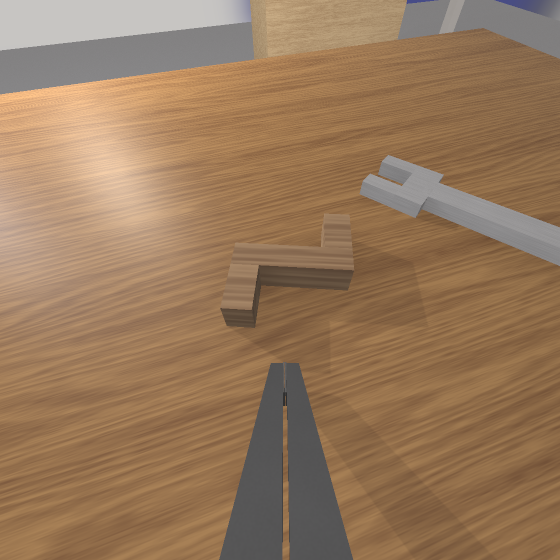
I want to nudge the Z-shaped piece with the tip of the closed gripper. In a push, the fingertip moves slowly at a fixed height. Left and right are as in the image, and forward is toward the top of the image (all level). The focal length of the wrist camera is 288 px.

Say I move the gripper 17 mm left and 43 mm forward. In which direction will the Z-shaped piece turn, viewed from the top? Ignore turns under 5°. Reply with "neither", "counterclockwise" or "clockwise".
clockwise
